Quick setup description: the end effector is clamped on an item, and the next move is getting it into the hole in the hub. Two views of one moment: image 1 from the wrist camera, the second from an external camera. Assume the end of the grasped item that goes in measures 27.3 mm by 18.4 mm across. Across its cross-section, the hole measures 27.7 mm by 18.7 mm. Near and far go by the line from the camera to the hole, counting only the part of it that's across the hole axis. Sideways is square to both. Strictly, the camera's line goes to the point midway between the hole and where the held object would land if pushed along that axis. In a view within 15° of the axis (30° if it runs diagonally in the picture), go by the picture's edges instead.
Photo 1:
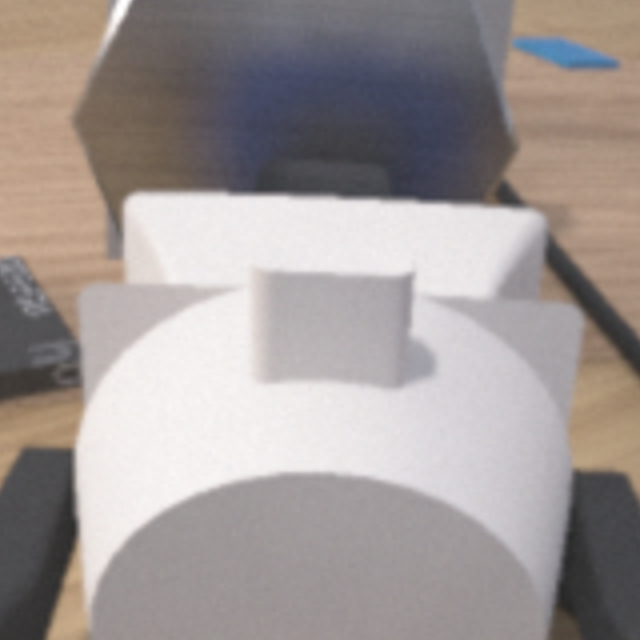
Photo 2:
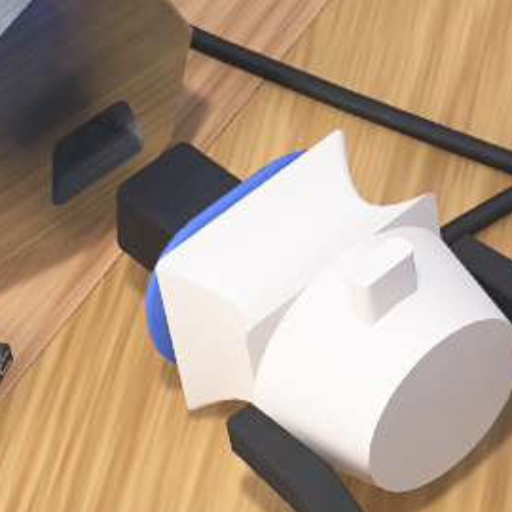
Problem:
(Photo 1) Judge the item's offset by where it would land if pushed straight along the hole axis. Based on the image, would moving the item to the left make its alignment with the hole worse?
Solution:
No
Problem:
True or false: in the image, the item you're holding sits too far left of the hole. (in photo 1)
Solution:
False
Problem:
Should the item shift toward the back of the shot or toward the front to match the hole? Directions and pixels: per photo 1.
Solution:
Toward the front
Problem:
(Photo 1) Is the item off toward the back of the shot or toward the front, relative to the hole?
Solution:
Toward the back
